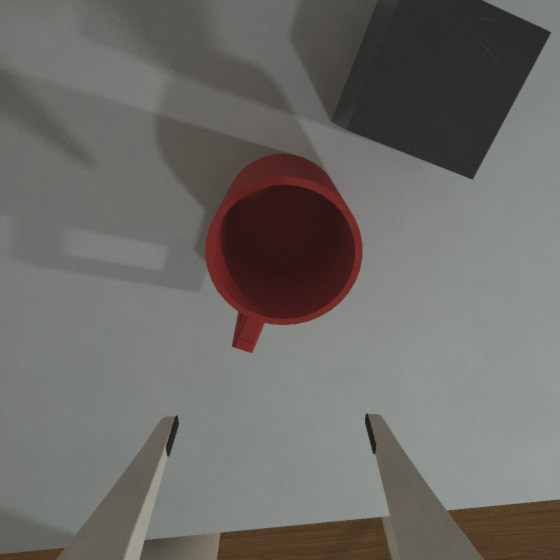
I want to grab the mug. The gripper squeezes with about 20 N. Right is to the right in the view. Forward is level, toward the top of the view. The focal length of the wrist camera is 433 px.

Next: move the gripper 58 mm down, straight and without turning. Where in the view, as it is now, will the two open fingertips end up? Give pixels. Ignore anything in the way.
(202, 341) and (344, 340)

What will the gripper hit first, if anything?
Nothing
